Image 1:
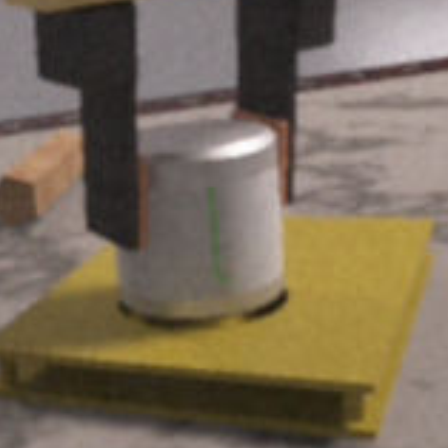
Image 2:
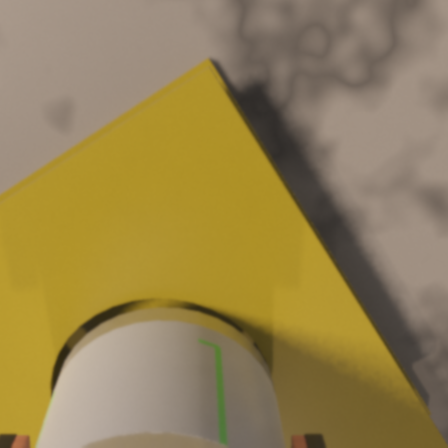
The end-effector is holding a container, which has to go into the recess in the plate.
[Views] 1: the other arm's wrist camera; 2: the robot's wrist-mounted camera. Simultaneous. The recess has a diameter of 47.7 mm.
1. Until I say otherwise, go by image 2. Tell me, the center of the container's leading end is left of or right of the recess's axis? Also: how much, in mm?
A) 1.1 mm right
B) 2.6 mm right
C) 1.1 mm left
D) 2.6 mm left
A
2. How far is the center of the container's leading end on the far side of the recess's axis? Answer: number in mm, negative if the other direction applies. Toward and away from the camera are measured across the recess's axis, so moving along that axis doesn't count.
-1.3
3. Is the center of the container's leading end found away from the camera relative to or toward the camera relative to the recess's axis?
toward
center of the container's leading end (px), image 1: (200, 293)
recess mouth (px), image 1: (201, 297)
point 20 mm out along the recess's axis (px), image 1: (196, 230)
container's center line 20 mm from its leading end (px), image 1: (194, 226)
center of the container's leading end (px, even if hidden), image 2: (166, 396)
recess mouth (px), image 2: (161, 395)
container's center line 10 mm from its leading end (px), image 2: (164, 429)
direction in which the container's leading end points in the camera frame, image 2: [-0.01, -0.36, 0.93]
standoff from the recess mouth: 1.7 mm
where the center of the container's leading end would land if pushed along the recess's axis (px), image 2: (167, 390)
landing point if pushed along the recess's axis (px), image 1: (200, 299)
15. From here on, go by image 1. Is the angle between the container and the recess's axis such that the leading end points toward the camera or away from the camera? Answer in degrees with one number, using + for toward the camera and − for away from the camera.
0
